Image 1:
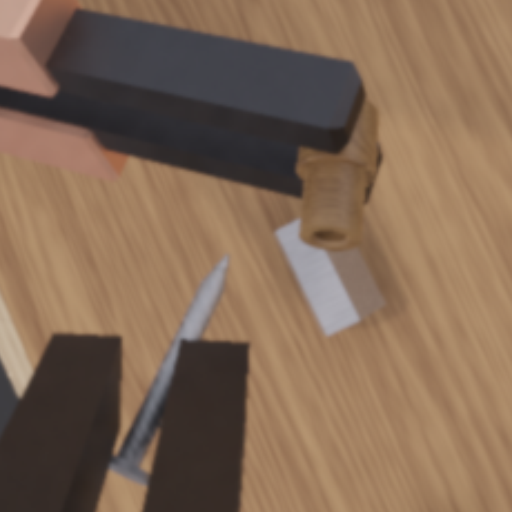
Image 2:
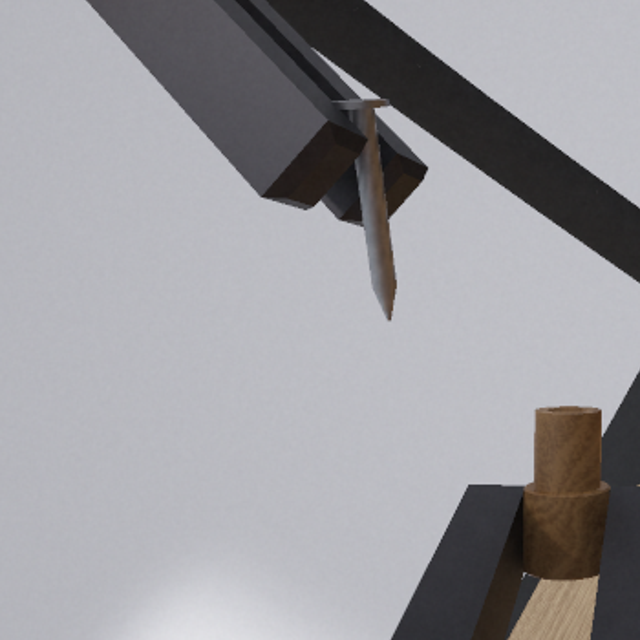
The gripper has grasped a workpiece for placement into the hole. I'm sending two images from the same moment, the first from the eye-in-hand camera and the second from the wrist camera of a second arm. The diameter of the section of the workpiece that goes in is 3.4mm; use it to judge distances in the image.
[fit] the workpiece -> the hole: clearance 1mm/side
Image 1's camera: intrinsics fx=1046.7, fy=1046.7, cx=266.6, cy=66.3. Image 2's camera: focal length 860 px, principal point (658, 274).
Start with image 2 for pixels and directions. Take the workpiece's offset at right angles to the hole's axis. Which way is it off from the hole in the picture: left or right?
Left
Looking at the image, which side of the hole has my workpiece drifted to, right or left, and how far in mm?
Left, 26.4 mm
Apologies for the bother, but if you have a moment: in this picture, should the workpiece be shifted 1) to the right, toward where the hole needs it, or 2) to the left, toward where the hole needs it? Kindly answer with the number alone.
1
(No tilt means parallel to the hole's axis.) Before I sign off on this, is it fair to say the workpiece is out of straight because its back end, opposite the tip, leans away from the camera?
No
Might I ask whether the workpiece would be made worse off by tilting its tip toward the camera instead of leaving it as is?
No
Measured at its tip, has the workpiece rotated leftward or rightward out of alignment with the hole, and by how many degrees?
Rightward, 7°
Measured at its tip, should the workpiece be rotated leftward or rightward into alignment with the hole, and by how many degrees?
Leftward, 7°
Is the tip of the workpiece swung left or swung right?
It's swung right.
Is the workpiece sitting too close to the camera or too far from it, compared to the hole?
Too close
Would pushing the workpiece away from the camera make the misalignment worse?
No
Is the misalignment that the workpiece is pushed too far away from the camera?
No
